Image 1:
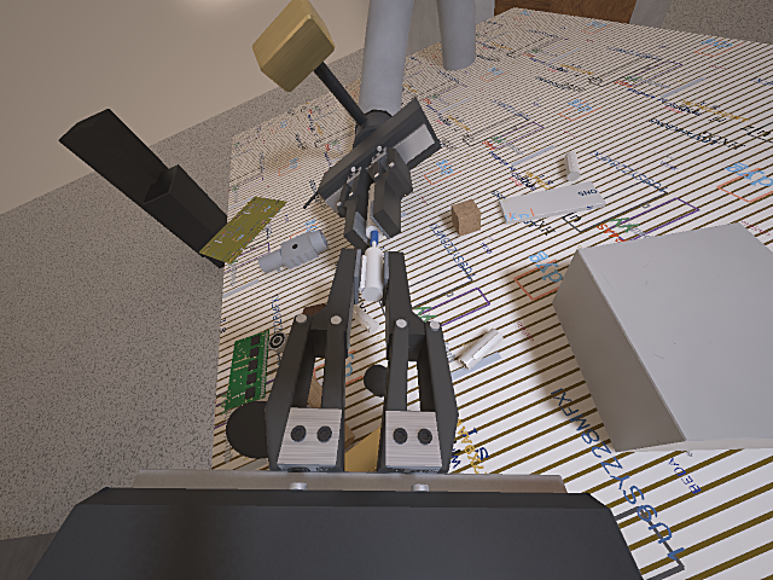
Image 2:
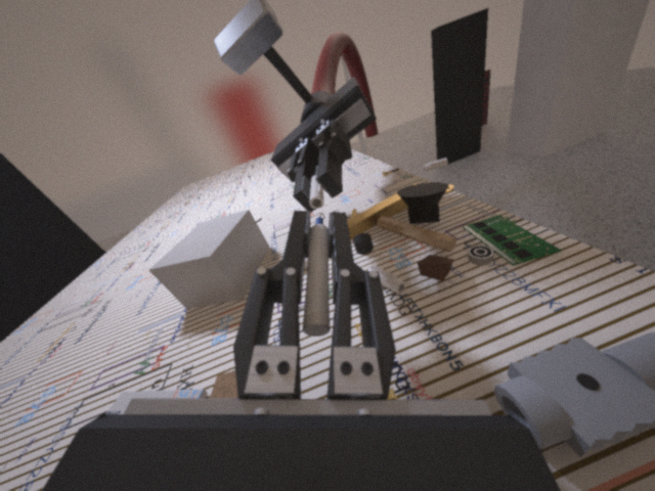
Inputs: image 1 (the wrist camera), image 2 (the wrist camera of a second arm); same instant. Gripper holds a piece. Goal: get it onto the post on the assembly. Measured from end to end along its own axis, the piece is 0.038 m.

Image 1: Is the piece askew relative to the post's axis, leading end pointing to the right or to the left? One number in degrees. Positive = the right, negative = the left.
-0.2
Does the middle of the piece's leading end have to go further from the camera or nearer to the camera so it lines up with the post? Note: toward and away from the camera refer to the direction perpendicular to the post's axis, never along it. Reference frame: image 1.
further
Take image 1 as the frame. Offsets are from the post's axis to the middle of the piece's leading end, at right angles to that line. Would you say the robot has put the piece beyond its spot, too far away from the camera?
No
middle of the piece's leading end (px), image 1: (373, 253)
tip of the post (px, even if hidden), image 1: (373, 249)
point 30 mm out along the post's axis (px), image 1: (372, 278)
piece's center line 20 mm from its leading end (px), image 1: (373, 273)
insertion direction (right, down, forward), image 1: [-0.01, -0.70, 0.71]
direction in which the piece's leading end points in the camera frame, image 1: [-0.01, -0.70, 0.71]
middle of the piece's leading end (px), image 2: (316, 203)
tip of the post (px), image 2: (319, 213)
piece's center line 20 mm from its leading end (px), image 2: (317, 190)
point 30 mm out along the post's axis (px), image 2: (320, 193)
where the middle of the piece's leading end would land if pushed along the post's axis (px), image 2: (316, 210)
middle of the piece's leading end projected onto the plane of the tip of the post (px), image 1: (374, 245)
